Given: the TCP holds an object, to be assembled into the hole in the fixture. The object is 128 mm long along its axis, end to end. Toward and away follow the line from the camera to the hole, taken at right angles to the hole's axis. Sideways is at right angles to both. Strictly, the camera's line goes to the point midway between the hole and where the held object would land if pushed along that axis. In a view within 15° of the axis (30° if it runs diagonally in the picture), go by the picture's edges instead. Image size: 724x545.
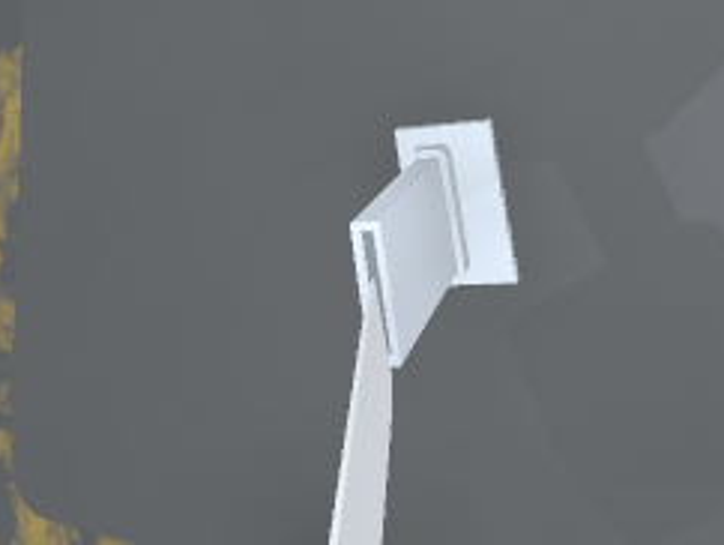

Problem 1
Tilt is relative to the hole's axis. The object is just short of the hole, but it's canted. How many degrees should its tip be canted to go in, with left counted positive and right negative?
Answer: -18°

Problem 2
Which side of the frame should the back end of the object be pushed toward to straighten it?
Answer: Left

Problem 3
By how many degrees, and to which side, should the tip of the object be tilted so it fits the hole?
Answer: 18° to the right

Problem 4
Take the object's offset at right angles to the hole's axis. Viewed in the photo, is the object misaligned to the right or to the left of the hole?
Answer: Right

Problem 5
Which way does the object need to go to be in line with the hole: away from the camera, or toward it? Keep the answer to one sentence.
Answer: It needs to go toward the camera.

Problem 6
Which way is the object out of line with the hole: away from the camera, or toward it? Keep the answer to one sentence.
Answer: It is out of line away from the camera.

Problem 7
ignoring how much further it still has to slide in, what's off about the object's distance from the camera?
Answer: it's too far
